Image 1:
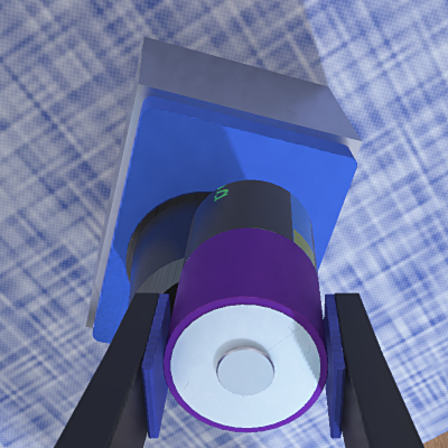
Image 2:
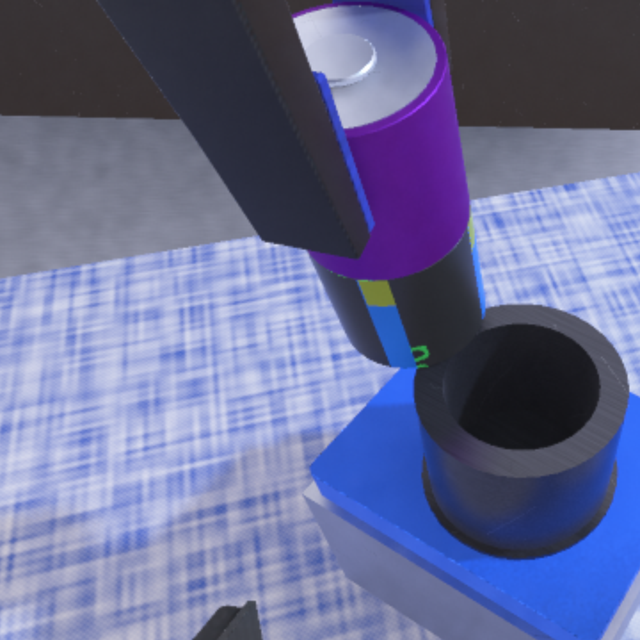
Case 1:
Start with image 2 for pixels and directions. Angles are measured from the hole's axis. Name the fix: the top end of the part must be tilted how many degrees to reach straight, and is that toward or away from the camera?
5 degrees away from the camera

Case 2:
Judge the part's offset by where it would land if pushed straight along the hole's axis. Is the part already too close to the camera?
No

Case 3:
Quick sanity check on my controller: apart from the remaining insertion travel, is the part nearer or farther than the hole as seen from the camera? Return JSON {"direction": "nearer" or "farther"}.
{"direction": "farther"}

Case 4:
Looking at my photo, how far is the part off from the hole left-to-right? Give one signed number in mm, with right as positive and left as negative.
-23 mm

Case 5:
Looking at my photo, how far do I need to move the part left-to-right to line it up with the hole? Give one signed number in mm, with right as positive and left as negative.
+23 mm

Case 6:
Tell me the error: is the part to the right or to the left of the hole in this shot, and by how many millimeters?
To the left, 23 millimeters

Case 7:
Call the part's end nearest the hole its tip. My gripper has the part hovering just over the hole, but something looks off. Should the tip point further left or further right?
Further left.

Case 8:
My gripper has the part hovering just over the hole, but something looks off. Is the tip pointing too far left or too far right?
Too far right.

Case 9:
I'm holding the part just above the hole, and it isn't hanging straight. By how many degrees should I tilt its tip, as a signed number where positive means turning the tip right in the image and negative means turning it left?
-4°
